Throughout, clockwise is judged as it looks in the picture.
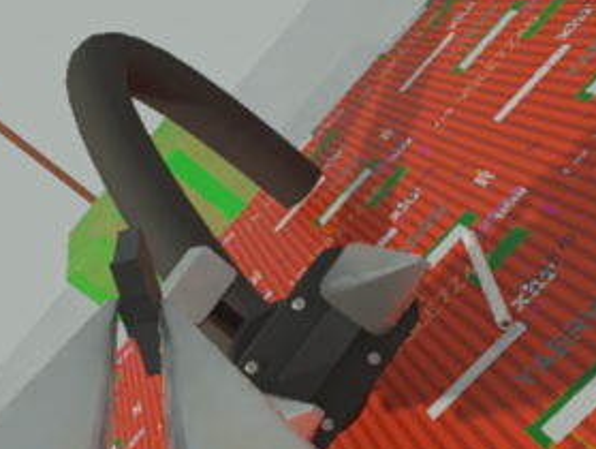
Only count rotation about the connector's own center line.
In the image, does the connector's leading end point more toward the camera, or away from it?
away
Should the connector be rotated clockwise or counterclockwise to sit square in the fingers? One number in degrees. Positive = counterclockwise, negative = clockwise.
-17
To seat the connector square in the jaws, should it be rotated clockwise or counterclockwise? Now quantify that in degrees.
clockwise, 17 degrees
